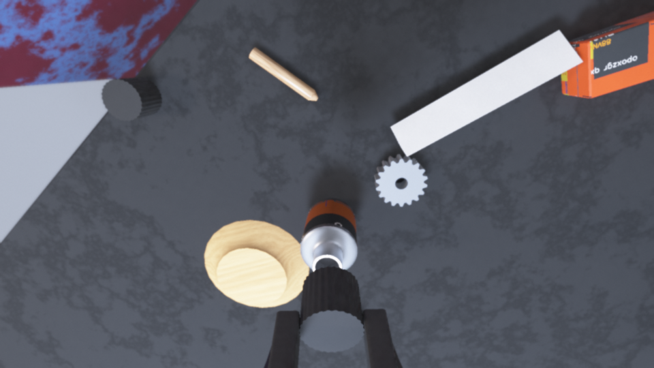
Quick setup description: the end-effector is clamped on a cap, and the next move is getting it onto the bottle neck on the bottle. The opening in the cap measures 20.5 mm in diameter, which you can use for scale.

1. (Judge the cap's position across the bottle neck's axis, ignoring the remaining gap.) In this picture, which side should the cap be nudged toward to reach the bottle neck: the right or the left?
It should be nudged toward the left.
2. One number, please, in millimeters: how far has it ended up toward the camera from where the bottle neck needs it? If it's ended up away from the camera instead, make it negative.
+20.1 mm
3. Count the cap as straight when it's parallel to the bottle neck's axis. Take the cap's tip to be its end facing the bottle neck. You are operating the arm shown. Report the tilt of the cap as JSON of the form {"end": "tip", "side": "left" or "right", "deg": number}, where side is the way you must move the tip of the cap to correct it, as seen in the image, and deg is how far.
{"end": "tip", "side": "right", "deg": 3.9}
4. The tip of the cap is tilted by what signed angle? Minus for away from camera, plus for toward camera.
+6.0°
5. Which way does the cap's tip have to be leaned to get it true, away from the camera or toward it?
Away
